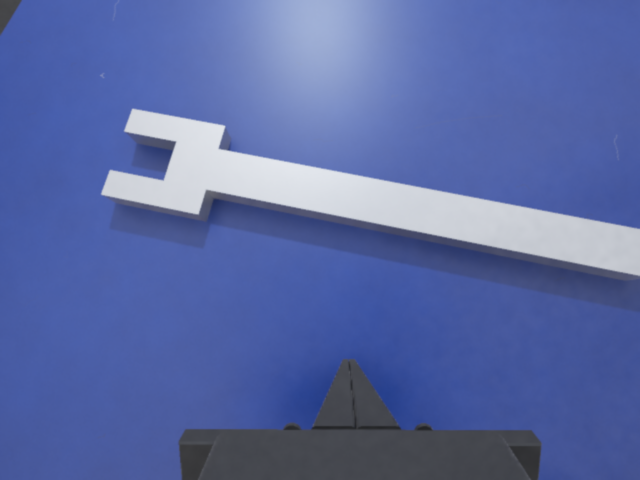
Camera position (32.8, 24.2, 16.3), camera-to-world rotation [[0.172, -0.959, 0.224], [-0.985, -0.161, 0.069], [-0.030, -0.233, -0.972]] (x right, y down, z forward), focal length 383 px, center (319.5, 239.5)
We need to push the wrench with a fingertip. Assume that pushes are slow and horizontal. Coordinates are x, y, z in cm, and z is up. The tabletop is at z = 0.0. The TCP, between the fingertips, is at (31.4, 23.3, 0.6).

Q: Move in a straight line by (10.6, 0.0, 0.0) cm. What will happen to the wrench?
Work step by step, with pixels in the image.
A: The push goes from (348, 371) to (386, 127).
In the image, it goes mostly up.
The center of mass is at (347, 199).
The push's line passes right of the center of mass.
Pushing up, right of the center of mass, turns it counterclockwise.
Answer: It slides, and turns counterclockwise by about 25° (seen from above).

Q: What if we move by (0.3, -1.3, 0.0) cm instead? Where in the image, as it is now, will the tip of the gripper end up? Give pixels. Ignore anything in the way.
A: (383, 369)

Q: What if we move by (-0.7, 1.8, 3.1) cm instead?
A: (291, 393)

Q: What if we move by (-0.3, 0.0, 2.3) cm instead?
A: (350, 388)
